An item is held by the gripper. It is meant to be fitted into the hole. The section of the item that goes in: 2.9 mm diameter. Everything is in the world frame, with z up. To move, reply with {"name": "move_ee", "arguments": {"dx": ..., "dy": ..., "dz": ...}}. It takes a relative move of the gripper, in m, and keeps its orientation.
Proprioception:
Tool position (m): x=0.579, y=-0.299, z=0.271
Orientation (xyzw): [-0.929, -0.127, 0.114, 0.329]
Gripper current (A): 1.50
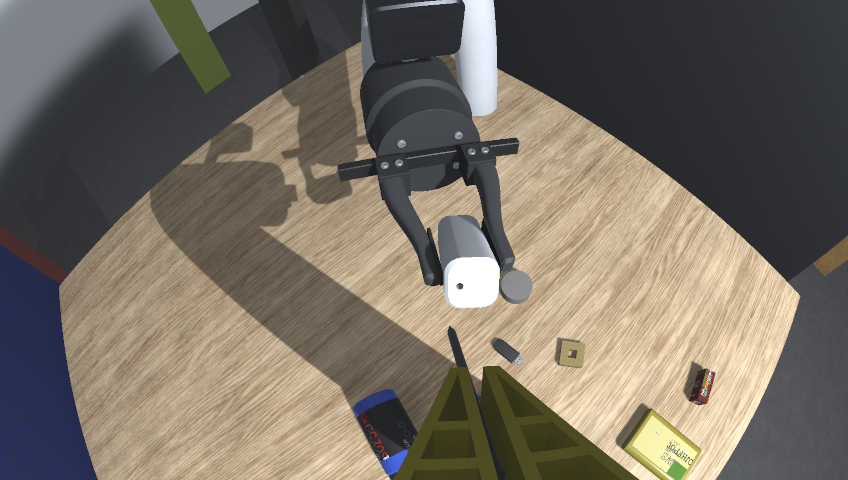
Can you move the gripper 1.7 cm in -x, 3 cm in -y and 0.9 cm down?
{"name": "move_ee", "arguments": {"dx": -0.017, "dy": -0.030, "dz": -0.009}}
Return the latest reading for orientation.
[-0.929, -0.127, 0.114, 0.329]
